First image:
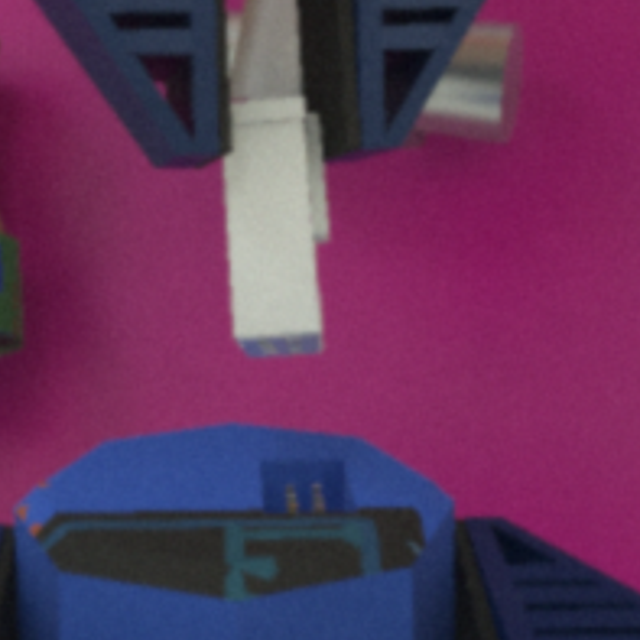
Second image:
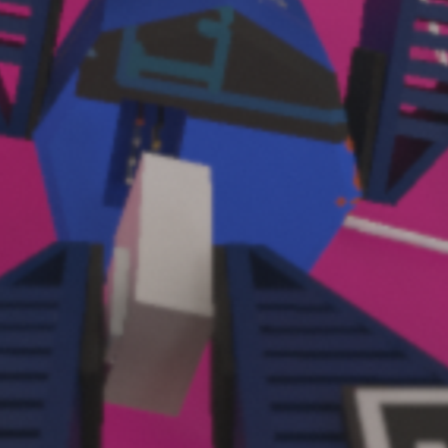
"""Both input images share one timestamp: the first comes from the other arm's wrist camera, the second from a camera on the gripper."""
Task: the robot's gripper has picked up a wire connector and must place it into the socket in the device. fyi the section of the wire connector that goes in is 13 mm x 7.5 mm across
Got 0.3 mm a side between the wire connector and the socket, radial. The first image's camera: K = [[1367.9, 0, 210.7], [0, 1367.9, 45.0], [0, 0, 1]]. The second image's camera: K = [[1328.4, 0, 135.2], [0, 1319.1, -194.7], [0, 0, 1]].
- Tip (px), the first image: [281, 347]
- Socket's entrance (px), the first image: [305, 484]
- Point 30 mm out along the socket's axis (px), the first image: [300, 161]
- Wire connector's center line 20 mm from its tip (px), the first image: [266, 138]
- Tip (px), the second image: [161, 200]
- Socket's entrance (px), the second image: [144, 158]
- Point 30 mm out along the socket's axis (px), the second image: [142, 264]
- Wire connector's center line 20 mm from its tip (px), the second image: [157, 347]
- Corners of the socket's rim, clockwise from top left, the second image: [121, 98], [188, 110], [167, 217], [101, 205]
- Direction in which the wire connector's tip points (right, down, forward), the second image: [0.04, -0.45, 0.89]
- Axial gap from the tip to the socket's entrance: 13 mm
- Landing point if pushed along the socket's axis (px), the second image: [161, 160]
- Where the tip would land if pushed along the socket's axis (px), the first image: [283, 485]
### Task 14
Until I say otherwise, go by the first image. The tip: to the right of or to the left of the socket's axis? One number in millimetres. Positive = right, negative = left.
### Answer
-2
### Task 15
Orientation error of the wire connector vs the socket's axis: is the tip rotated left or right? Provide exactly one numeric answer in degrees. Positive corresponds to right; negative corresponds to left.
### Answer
3
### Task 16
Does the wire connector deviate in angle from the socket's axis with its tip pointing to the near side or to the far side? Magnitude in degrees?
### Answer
Near side, 22°
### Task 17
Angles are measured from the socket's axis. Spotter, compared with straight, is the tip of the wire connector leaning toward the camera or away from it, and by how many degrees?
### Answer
Toward the camera, 22°
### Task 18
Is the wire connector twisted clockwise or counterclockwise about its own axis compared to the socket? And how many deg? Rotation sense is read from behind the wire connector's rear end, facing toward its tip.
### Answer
Clockwise, 5°
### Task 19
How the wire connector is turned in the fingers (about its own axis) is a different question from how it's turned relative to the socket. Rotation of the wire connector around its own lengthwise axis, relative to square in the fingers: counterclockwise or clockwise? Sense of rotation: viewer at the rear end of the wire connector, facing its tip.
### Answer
Clockwise
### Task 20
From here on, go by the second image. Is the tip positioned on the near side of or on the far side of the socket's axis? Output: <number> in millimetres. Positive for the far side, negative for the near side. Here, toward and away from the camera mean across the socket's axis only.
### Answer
0
